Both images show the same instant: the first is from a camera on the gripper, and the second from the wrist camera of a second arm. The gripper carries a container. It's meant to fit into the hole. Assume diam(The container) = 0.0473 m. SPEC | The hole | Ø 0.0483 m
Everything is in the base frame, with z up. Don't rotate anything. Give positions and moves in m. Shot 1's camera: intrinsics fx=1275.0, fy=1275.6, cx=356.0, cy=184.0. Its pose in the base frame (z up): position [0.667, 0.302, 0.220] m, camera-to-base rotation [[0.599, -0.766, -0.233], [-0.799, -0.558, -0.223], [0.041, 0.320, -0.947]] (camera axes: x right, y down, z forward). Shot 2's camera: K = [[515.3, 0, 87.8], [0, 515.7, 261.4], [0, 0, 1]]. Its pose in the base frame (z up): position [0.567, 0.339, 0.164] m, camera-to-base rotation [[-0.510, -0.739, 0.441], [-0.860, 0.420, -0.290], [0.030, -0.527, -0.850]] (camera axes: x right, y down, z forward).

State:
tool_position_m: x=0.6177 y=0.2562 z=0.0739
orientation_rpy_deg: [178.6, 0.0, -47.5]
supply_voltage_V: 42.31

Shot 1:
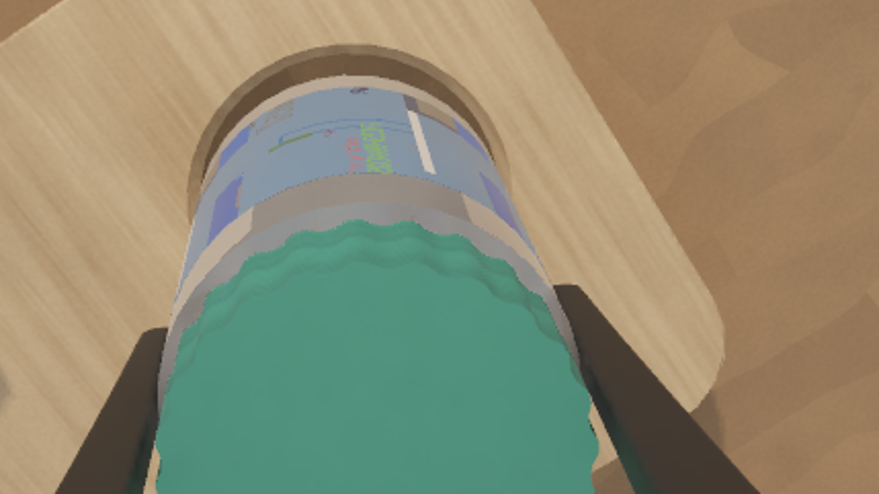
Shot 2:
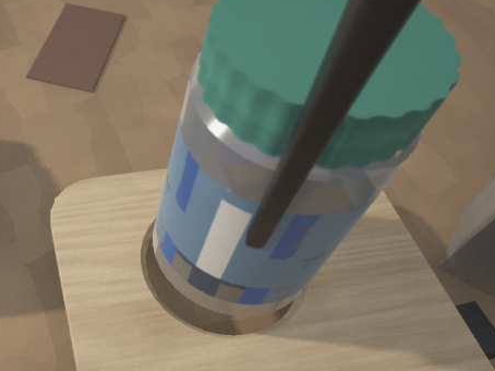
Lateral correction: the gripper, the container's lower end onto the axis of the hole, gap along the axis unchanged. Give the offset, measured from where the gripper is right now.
x=0.0001 y=-0.0001 z=0.0000
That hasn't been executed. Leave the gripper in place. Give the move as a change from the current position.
x=0.0000 y=0.0000 z=0.0000
